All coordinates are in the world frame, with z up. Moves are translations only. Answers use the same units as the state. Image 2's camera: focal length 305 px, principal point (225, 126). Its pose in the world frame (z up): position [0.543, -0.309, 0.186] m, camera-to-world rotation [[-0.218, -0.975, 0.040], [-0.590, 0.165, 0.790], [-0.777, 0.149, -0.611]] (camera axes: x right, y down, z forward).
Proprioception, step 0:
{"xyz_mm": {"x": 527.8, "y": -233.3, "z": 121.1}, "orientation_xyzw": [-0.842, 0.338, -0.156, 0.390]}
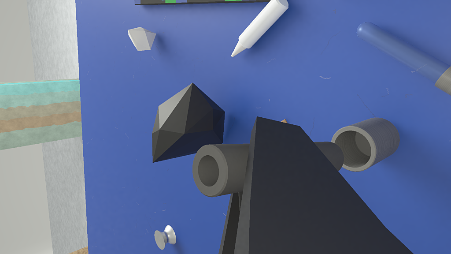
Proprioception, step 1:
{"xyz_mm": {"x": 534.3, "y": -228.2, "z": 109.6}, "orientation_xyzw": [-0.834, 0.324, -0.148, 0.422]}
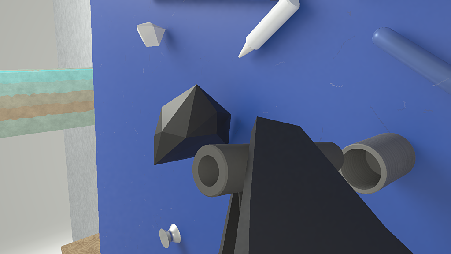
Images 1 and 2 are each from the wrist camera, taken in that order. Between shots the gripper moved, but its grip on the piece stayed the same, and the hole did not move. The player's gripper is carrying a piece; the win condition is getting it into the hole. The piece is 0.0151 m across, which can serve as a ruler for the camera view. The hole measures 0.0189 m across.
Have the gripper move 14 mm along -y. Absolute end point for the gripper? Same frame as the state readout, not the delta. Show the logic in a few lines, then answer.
Now at {"x": 534.3, "y": -228.2, "z": 109.6}
Move by {"x": 0.0, "y": -14.0, "z": 0.0}
x: 534.3 + 0.0 = 534.3
y: -228.2 - 14.0 = -242.2
z: 109.6 + 0.0 = 109.6
Final answer: {"x": 534.3, "y": -242.2, "z": 109.6}
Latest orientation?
[-0.834, 0.324, -0.148, 0.422]
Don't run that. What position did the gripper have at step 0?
{"x": 527.8, "y": -233.3, "z": 121.1}
